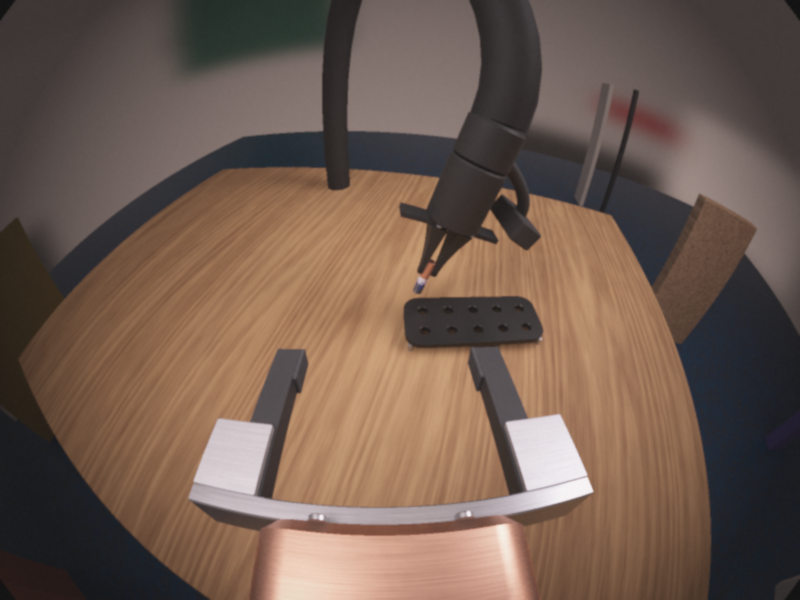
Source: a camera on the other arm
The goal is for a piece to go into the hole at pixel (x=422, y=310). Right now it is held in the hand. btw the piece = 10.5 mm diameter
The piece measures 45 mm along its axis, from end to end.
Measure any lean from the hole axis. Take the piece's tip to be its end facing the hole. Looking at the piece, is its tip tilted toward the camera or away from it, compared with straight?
toward
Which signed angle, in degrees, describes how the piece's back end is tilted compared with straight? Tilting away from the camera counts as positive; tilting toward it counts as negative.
+4.3°
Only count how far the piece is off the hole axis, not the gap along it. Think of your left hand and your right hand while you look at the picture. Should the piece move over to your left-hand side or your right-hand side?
It should move over to the right-hand side.
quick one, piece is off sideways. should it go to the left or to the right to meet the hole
to the right
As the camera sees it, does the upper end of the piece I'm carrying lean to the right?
Yes
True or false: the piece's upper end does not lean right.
false
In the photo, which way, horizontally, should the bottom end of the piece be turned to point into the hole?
Right
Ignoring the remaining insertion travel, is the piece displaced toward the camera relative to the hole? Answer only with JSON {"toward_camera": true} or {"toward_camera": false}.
{"toward_camera": false}
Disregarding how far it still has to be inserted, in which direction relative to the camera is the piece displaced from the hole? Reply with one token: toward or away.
away
